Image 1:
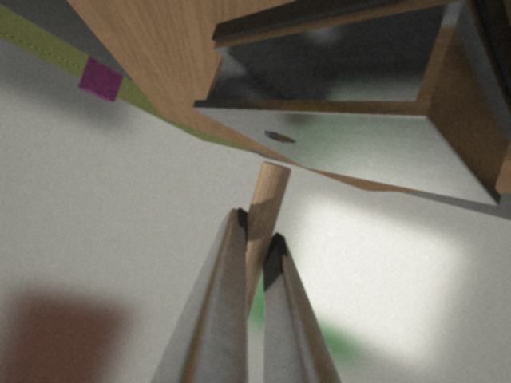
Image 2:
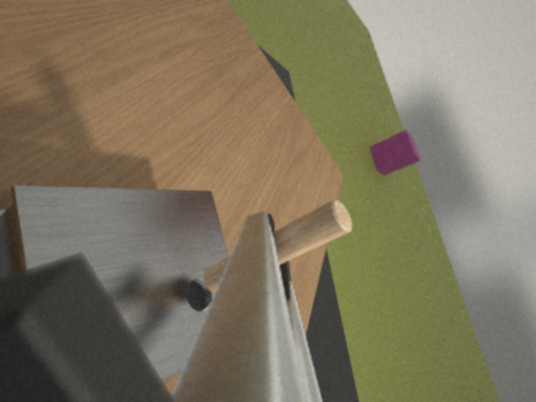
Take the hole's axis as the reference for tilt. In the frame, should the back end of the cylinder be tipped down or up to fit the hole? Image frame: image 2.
down

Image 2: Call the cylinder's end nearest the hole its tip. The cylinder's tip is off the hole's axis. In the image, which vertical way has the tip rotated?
Down

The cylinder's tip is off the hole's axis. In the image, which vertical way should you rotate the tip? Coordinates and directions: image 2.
Up

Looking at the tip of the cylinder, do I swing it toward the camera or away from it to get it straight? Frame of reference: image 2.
Away

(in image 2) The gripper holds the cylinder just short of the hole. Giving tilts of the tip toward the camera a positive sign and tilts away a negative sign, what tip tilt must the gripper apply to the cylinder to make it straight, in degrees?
-2°

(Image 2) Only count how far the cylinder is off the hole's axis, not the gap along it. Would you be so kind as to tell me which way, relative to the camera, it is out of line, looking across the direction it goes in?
Away from the camera

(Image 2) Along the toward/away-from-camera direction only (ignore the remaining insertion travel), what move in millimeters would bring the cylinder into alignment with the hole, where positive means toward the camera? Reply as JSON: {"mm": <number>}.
{"mm": 0.9}

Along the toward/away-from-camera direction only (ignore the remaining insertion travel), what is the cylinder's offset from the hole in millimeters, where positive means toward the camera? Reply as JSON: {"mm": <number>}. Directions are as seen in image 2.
{"mm": -0.9}

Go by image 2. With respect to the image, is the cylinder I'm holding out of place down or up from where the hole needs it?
up
